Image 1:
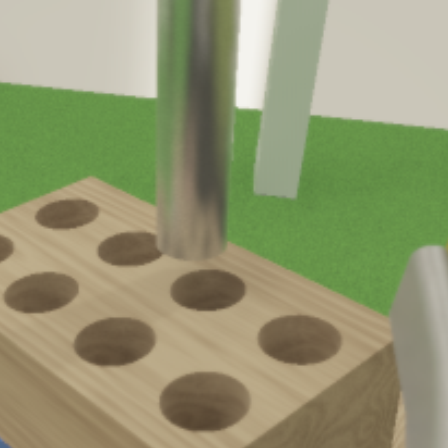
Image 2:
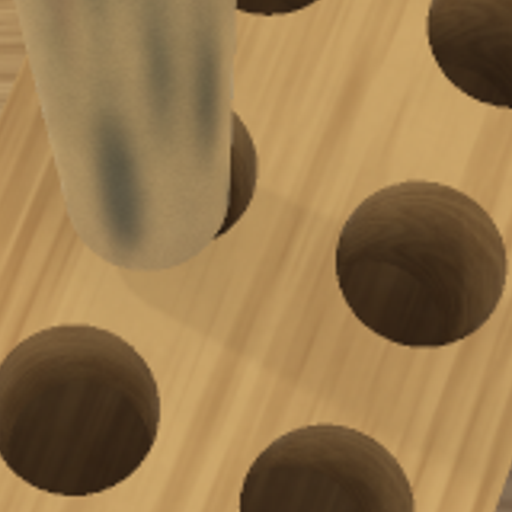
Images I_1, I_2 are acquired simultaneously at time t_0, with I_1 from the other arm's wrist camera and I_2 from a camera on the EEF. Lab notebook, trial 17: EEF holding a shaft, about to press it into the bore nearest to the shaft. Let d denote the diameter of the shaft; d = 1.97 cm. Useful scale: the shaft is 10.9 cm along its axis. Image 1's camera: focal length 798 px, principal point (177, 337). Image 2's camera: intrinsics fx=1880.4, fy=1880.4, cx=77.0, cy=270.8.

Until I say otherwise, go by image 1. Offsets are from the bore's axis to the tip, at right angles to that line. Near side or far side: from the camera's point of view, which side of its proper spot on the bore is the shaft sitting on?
Far side
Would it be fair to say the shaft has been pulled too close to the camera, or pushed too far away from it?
pushed
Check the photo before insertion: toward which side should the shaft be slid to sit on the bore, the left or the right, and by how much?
The right, 4 mm
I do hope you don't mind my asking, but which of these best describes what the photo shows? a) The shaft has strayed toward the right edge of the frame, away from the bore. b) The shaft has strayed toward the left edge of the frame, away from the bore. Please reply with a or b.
b
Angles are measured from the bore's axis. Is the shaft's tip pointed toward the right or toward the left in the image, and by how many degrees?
Toward the left, 4°
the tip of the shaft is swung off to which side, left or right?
left
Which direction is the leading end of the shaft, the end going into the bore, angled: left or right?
left
